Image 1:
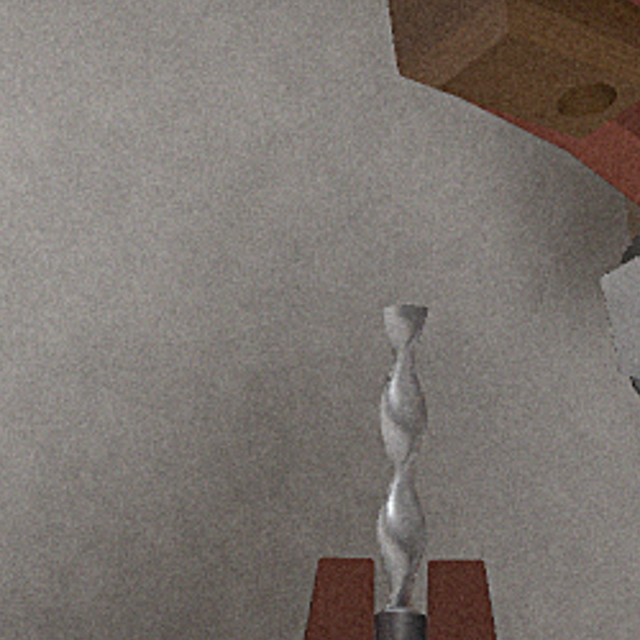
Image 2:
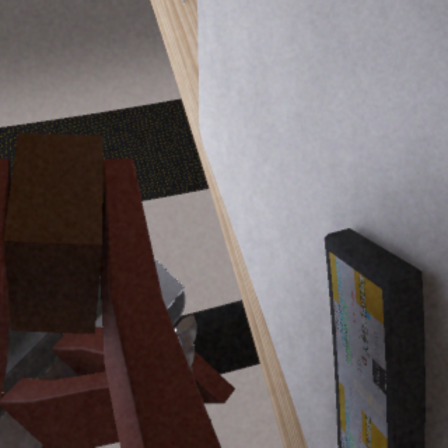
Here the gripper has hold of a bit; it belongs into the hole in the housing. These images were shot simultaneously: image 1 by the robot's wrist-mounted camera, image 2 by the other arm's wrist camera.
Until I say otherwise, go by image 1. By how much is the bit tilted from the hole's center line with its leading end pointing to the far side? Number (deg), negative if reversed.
0
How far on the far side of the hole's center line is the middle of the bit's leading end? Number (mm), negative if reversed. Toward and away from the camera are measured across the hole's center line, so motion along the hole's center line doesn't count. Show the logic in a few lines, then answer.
Image 1: leading end at (405, 309), hole at (586, 100)
Image 2: leading end at (185, 323), hole at (52, 306)
Let g be the gap along the axis, d the offset away from image 1's camera, and s the offset to the right in image 1
s ≈ -20.3 mm
In image 1 it looks 15.5 mm out along the axis: 0.86 g + 0.51 d + 0.05 s = 15.5
In image 2 it looks 24.6 mm across the axis (right is positive): 0.63 d - 0.77 s = 24.6
Solving: g = 10.8 mm, d = 14.2 mm
Answer: 14.2
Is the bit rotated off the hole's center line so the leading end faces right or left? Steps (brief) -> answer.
Leading end at (405, 309)
30 mm back along its center line: (400, 617)
If it were straight, that would be at (449, 613)
The difference has a component of 49.5 px left
At about 11.21 px/mm, that's 49.5 / 11.21 = 4.4 mm
Its back end leans asin(4.4 / 30) = 8° that way, so its leading end points right
Answer: right
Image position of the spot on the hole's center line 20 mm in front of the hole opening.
(633, 299)
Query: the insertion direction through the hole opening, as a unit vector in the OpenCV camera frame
[-0.13, -0.85, 0.50]
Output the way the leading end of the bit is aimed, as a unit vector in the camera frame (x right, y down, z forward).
[0.01, -0.87, 0.49]
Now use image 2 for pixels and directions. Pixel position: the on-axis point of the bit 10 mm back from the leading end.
(184, 345)
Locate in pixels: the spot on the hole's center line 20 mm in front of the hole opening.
(52, 360)
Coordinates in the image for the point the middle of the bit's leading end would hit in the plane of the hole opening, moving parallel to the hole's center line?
(193, 292)
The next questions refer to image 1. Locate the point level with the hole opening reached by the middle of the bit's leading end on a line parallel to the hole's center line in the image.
(391, 211)
